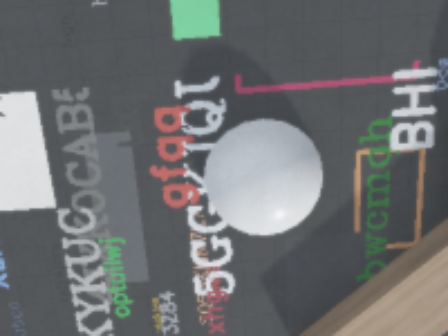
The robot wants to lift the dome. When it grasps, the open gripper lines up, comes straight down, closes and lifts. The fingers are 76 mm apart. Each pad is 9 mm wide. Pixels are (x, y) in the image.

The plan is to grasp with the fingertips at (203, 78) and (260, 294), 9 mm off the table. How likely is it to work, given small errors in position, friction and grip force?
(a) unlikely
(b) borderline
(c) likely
b
